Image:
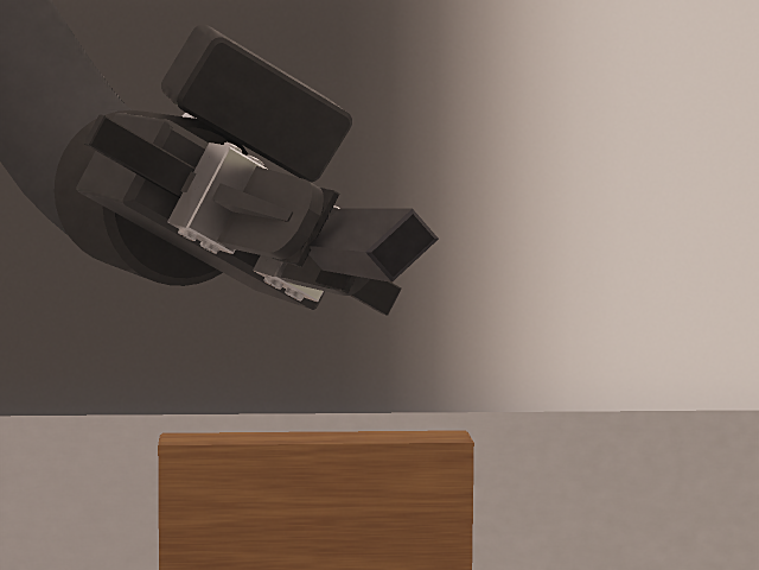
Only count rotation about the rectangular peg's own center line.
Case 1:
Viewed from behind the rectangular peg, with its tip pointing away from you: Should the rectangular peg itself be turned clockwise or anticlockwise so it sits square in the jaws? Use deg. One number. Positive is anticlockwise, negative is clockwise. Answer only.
-19
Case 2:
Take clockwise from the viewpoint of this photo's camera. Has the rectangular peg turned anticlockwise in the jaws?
No
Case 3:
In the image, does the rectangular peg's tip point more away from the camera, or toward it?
Toward
